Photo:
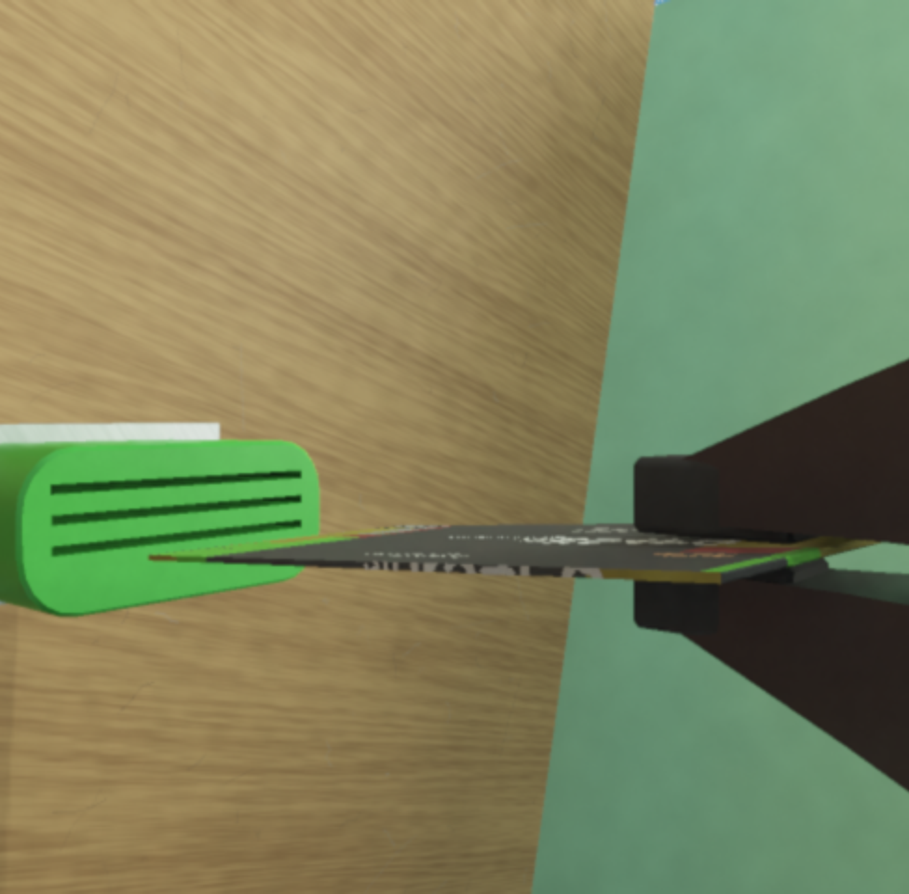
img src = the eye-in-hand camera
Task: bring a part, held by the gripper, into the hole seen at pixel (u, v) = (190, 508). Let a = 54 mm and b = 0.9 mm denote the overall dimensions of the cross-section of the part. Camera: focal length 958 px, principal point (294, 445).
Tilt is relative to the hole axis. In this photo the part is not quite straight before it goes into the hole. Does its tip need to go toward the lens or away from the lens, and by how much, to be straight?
Toward the lens, 5°
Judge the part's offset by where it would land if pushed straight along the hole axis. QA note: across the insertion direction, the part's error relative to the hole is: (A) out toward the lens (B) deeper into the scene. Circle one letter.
B
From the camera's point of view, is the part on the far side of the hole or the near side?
The far side
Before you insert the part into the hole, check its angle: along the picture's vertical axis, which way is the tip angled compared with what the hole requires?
Down
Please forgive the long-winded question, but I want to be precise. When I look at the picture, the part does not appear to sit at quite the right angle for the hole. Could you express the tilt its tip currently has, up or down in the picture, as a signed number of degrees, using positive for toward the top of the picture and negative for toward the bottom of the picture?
-4°
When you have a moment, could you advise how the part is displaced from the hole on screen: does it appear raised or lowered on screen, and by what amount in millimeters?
Lowered, 3.7 mm
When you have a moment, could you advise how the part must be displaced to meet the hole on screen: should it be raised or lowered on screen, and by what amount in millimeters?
Raised, 3.7 mm
